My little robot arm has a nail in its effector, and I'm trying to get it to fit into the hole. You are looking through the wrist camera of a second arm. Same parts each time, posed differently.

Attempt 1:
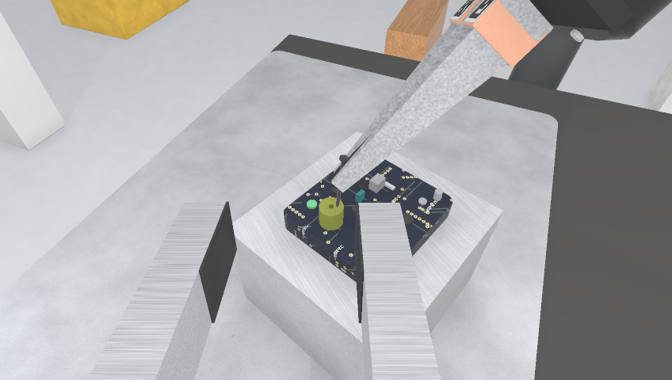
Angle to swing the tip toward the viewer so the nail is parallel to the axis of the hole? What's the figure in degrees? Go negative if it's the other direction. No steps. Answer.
-3
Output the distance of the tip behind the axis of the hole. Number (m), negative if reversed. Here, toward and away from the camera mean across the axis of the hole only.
-0.0054
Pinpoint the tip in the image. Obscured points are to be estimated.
(337, 207)
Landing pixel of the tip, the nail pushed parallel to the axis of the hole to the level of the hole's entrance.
(336, 214)
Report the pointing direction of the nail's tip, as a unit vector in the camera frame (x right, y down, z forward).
[-0.09, 0.72, 0.69]

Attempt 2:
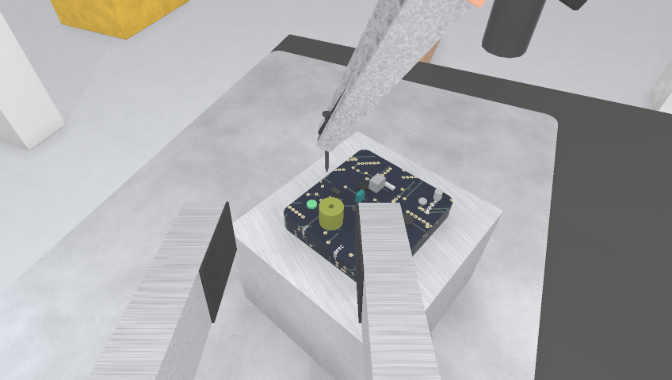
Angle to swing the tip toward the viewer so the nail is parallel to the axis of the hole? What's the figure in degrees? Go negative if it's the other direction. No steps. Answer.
-6
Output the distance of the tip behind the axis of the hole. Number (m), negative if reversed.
0.0018
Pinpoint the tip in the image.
(326, 172)
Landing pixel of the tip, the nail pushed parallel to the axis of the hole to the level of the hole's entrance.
(326, 203)
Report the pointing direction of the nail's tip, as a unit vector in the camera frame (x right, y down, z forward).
[-0.01, 0.76, 0.65]

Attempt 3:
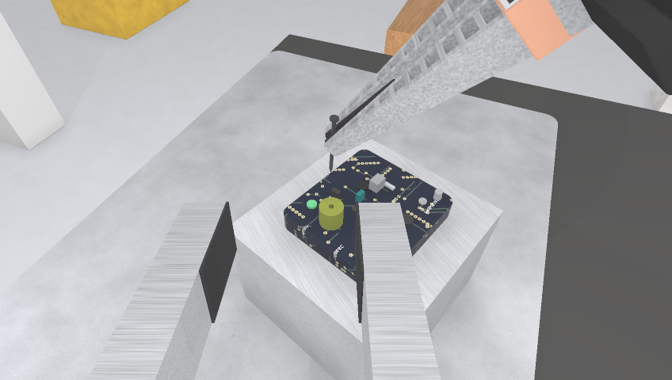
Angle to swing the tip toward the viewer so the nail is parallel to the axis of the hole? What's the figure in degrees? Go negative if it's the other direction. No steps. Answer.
1
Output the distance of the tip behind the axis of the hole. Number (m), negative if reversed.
0.0000
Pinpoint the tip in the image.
(330, 172)
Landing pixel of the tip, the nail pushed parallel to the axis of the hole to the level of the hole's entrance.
(330, 206)
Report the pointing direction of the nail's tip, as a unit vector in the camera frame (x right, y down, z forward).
[-0.06, 0.67, 0.74]

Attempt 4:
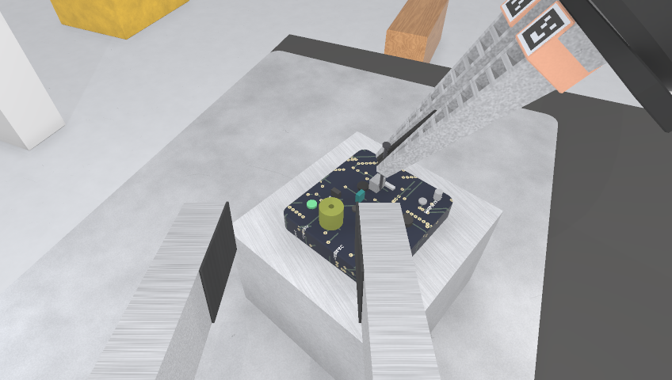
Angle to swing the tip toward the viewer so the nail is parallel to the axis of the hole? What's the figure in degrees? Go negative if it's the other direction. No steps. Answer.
0
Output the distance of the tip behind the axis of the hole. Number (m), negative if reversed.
0.0138
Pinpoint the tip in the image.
(380, 190)
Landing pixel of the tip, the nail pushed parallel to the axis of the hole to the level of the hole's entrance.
(380, 190)
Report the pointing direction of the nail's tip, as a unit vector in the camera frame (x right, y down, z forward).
[-0.02, 0.69, 0.73]

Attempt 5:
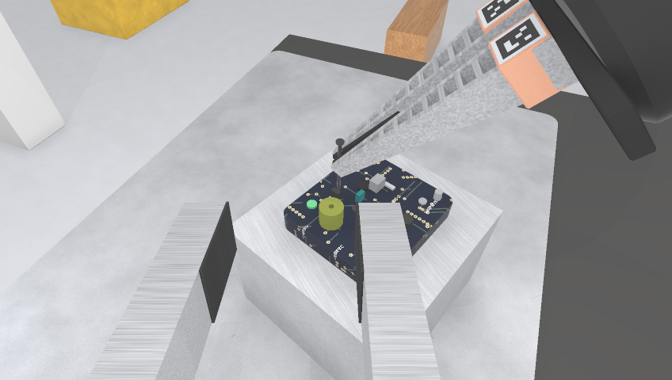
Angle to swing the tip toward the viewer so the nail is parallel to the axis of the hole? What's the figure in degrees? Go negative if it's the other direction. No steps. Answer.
0
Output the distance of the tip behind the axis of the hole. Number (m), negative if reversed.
0.0035
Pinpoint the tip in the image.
(338, 190)
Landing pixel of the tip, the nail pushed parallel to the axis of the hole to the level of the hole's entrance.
(338, 201)
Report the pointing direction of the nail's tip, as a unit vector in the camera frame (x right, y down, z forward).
[-0.02, 0.69, 0.73]

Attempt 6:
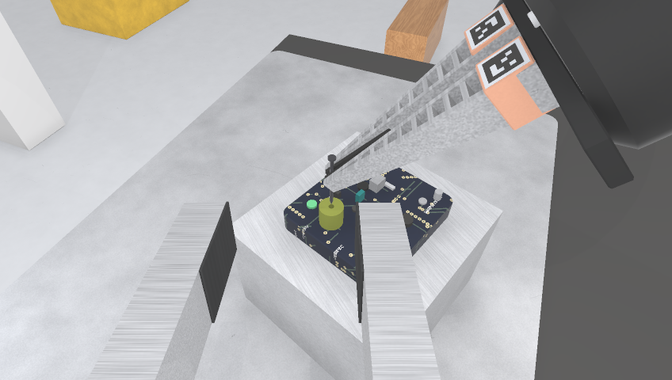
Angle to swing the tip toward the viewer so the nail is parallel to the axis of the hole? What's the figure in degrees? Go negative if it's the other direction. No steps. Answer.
0
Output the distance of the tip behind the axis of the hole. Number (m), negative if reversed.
0.0000
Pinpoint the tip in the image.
(331, 203)
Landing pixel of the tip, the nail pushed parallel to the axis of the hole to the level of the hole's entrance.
(331, 206)
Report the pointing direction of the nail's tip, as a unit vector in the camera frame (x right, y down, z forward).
[-0.02, 0.69, 0.73]

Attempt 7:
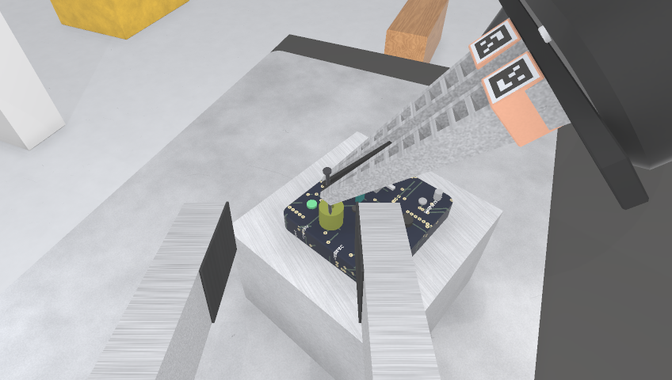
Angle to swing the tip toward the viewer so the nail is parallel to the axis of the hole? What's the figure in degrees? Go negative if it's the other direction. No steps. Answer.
2
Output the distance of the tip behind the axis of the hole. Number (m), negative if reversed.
-0.0073
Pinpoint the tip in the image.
(330, 214)
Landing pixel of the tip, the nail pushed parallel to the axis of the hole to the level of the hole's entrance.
(330, 217)
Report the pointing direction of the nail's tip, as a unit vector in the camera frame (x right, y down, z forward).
[0.04, 0.66, 0.75]

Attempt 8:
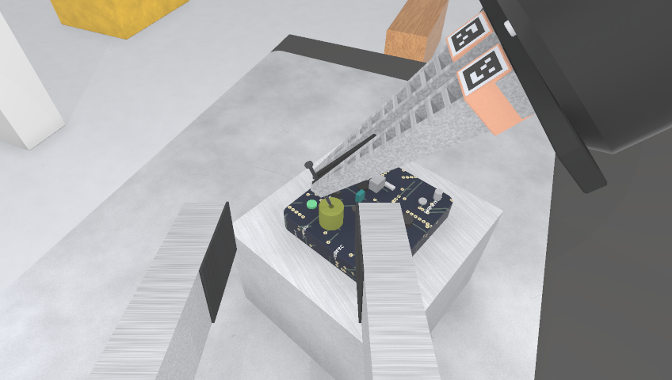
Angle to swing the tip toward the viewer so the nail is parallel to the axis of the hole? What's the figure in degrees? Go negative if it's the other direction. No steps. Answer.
2
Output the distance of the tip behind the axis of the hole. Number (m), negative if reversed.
0.0000
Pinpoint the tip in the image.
(331, 206)
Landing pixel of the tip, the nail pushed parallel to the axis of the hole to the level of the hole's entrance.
(331, 206)
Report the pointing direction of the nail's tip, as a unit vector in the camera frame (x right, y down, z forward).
[0.32, 0.63, 0.71]
